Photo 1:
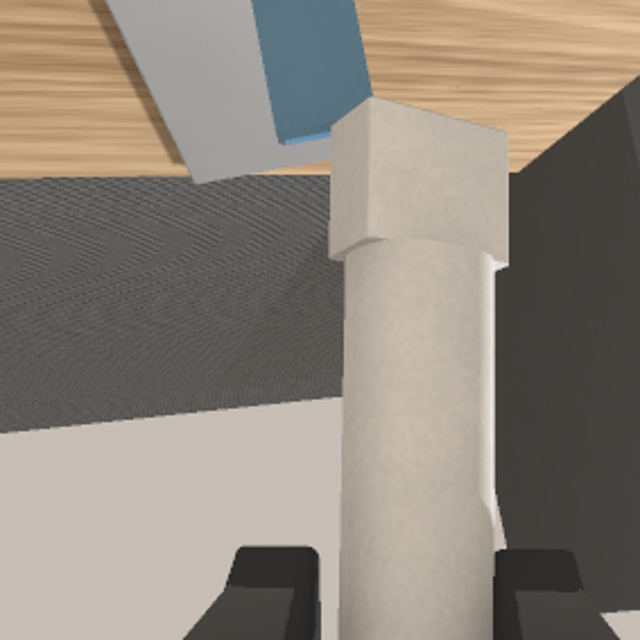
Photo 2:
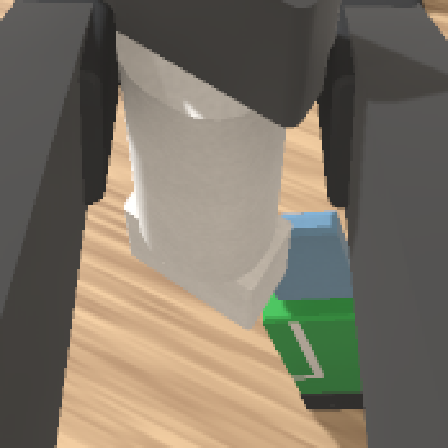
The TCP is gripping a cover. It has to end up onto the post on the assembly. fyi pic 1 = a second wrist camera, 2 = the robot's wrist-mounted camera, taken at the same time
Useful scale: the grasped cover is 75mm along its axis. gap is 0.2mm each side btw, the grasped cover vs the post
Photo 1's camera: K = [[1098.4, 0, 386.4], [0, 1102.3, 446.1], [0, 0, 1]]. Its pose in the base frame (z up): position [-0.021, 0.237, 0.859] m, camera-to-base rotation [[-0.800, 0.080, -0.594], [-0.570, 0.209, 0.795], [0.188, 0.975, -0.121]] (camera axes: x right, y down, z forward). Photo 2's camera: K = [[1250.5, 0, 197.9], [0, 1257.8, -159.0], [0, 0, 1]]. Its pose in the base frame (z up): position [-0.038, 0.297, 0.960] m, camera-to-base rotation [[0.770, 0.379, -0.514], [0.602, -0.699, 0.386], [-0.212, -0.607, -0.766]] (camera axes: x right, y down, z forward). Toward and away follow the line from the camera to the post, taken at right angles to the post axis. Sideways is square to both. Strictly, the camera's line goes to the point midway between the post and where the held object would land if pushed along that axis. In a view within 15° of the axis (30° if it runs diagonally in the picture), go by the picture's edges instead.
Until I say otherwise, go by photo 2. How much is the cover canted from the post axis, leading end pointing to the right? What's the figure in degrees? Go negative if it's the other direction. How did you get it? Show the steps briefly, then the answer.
Leading end at (208, 261)
50 mm back along its center line: (205, 67)
If it were straight, that would be at (95, 67)
The difference has a component of 99.4 px to the right
At about 11.1 px/mm, that's 99.4 / 11.1 = 9.0 mm
Its rear end leans asin(9.0 / 50) = 10° that way, so its leading end points to the left
So: -10
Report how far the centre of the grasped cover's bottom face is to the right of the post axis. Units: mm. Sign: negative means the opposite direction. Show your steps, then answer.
Leading end at (208, 261), post at (291, 222)
Gap along the axis ≈ 3.6 mm
Pushed straight on, it lands at (214, 271)
Its miss has a component of 91.0 px to the left
Scale that way ≈ 8.07 px/mm
Offset = 91.0 / 8.07 = 11.3 mm
So: -11.3
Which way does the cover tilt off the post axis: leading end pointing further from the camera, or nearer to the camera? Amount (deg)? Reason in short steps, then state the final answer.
Leading end at (208, 261)
50 mm back along its center line: (205, 67)
If it were straight, that would be at (95, 67)
The difference has a component of 44.4 px nearer to the camera
At about 9.54 px/mm, that's 44.4 / 9.54 = 4.7 mm
Its rear end leans asin(4.7 / 50) = 5° that way, so its leading end points further from the camera
So: 5° further
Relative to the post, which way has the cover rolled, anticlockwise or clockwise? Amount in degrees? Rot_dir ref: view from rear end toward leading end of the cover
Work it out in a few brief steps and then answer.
Across its leading end, its midline runs from (149, 223) to (269, 300)
Matched to the post, that would run from (136, 259) to (279, 262)
So it's rolled about 32° clockwise
So: 32° clockwise
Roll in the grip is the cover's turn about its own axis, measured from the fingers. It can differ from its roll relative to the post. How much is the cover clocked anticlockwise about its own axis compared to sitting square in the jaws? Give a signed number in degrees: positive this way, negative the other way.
-32
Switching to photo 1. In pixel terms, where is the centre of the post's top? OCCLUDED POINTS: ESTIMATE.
(328, 134)
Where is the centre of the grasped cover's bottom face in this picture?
(421, 128)
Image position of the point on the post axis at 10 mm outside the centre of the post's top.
(344, 219)
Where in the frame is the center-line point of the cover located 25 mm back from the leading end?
(418, 359)
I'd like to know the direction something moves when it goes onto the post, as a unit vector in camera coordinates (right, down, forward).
[-0.19, -0.97, 0.12]
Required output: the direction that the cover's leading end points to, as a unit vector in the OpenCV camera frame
[0.01, -0.99, 0.13]
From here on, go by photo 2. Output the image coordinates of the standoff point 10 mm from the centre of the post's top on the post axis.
(278, 191)
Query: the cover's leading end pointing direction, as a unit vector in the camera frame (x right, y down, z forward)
[0.01, 0.61, 0.79]
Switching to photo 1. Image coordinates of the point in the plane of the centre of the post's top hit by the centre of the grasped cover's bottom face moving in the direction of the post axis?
(414, 96)
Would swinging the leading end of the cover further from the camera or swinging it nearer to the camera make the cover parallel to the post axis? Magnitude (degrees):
1° nearer
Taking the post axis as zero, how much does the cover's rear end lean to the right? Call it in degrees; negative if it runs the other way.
-12
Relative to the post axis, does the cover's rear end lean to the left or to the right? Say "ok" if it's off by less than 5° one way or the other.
left
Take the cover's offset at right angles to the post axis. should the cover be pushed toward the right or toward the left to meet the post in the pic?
toward the left
